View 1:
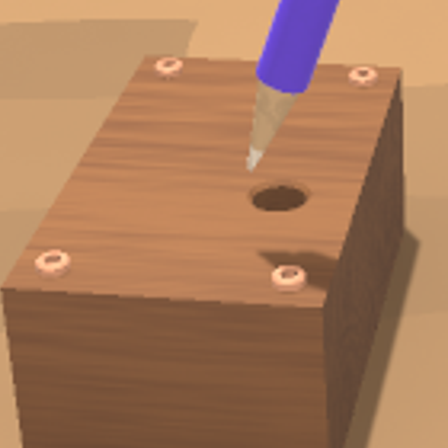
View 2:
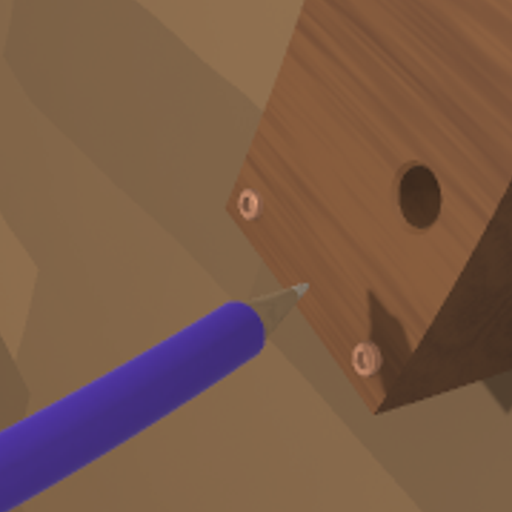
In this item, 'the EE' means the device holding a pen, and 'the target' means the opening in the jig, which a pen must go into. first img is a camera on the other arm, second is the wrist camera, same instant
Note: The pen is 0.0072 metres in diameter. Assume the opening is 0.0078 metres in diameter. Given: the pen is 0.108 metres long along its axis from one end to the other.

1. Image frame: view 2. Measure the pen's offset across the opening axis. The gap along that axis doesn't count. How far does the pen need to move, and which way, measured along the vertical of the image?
8.1 mm toward the top
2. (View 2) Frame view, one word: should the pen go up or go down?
up
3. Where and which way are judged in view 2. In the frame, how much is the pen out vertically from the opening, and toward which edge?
8.1 mm, toward the bottom edge
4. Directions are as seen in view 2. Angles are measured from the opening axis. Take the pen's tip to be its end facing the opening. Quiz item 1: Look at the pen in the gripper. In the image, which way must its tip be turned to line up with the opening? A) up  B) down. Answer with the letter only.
B
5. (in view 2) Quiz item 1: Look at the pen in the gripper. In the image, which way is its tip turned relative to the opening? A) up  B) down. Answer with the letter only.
A
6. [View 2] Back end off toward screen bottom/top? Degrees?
Toward screen bottom, 14°
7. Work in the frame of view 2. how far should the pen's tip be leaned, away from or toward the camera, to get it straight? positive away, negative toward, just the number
-15°
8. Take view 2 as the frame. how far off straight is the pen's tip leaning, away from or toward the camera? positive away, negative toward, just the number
+15°
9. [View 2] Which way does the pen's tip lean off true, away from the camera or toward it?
Away
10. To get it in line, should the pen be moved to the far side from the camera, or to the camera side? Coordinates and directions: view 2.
To the camera side, 10.2 mm.
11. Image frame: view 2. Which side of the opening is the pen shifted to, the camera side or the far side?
The far side, 10.2 mm.
